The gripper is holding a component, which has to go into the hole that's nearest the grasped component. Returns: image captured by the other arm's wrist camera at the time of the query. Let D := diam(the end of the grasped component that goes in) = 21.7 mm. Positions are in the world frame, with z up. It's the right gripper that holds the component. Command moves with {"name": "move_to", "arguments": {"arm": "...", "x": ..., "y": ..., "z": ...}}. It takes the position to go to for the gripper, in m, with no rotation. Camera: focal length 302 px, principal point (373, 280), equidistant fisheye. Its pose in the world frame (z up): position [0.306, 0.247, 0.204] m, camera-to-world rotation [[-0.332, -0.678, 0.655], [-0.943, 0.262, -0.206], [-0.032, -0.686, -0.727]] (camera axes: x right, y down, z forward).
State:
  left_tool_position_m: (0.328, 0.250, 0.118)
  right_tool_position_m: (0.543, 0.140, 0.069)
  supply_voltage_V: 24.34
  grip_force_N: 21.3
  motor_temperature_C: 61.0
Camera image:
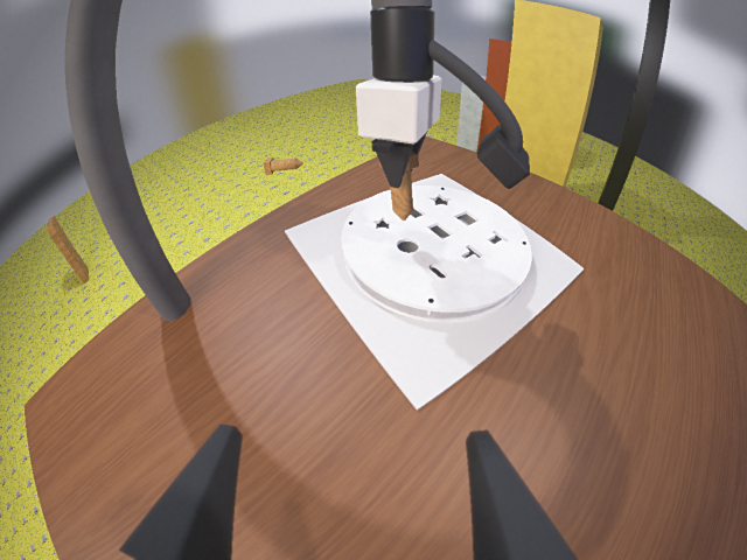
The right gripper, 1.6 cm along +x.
{"name": "move_to", "arguments": {"arm": "right", "x": 0.559, "y": 0.140, "z": 0.069}}

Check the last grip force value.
21.3 N
